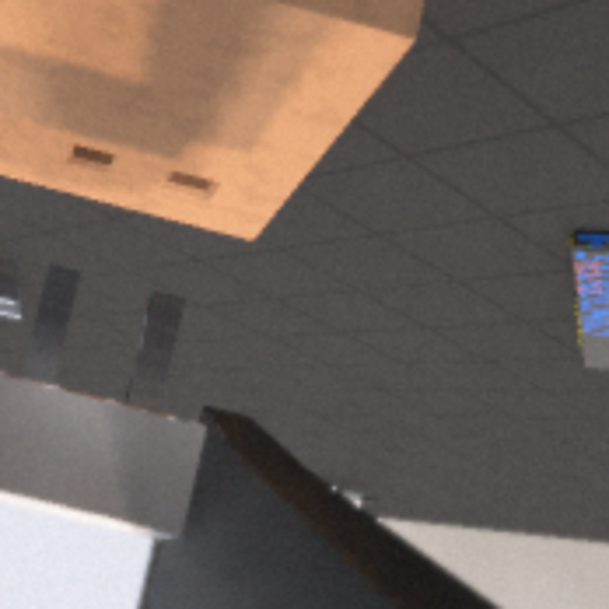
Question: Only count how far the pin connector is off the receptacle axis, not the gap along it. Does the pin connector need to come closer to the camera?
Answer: No.
